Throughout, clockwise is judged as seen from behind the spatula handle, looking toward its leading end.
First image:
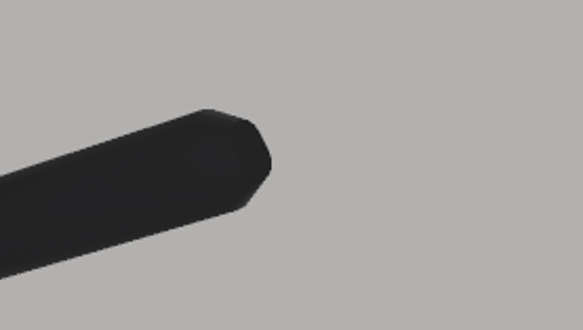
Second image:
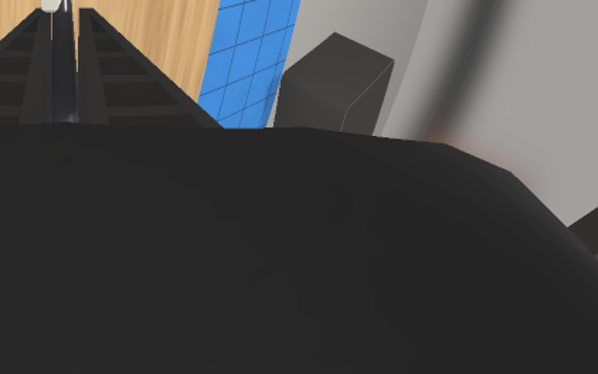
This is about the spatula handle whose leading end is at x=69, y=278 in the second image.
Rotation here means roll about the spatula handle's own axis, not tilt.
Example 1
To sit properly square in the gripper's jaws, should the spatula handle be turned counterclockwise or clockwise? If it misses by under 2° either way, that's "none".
Counterclockwise
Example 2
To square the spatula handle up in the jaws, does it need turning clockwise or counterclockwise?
Counterclockwise
